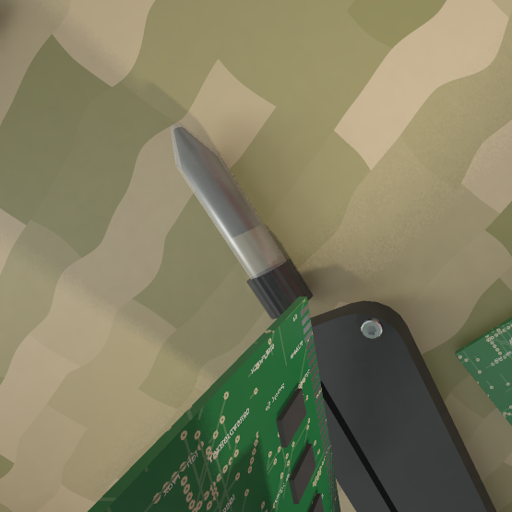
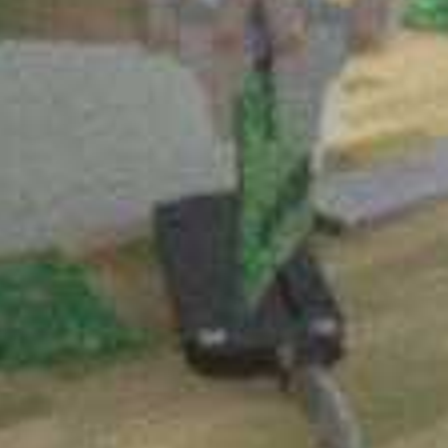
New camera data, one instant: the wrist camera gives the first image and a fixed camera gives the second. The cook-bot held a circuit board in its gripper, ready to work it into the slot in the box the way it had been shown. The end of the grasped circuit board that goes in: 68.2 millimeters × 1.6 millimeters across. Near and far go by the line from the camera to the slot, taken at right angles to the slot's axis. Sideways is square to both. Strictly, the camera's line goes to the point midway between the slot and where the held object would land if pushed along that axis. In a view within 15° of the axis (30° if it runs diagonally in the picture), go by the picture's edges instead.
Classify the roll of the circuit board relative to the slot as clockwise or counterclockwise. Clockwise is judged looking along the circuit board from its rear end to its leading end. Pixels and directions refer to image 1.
Clockwise
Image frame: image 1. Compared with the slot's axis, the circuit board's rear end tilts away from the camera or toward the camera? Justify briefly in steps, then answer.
If it were straight, the circuit board would be seen about 45° from end-on
It's seen about 48° from end-on
Its rear end leans 48 - 45 = 3° away from the camera, so its leading end points toward the camera
So: Away
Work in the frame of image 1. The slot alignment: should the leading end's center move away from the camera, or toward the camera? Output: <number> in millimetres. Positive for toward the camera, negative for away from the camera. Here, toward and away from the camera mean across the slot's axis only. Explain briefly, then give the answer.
Image 1: leading end at (324, 425), slot at (374, 477)
Image 2: leading end at (277, 266), slot at (274, 265)
Let g be the gap along the axis, d the offset away from image 1's camera, and s the offset to the right in image 1
s ≈ -16.5 mm
In image 1 it looks -8.2 mm out along the axis: 0.76 g + 0.65 d + 0.06 s = -8.2
In image 2 it looks 0.8 mm across the axis (right is positive): 0.56 d - 0.83 s = 0.8
Solving: g = 10.2 mm, d = -23.0 mm
So: -23.0
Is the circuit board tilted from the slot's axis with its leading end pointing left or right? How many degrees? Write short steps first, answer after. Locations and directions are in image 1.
Leading end at (324, 425)
10 mm back along its center line: (306, 462)
If it were straight, that would be at (307, 460)
The difference has a component of 0.4 px left
At about 4.83 px/mm, that's 0.4 / 4.83 = 0.1 mm
Its rear end leans asin(0.1 / 10) = 1° that way, so its leading end points right
So: 1° right
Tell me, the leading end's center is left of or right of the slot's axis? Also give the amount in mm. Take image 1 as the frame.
16.5 mm left
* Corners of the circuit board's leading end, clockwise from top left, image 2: (304, 222), (311, 222), (247, 317), (240, 316)
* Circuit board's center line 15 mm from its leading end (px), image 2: (277, 202)
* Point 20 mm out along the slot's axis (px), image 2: (270, 185)
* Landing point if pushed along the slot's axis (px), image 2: (279, 309)
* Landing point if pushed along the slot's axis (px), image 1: (338, 397)
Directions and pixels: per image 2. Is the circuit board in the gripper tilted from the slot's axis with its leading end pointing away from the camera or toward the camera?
Toward
